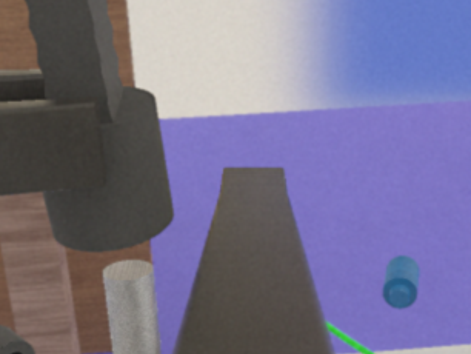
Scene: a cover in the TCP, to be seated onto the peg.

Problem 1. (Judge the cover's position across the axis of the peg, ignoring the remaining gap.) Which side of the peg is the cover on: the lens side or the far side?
the lens side
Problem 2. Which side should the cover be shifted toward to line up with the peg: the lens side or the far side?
the far side
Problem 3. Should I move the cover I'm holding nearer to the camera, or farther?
I should move it farther.
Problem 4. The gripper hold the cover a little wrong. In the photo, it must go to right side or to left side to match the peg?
Right side
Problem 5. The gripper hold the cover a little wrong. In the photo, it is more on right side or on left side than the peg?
Left side
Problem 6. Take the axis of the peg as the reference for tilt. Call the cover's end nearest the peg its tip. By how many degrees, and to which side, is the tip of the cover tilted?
4° to the right
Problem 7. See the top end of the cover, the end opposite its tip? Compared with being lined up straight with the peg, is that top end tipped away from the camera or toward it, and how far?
Toward the camera, 6 degrees.
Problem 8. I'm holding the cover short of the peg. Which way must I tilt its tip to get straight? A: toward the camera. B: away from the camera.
A
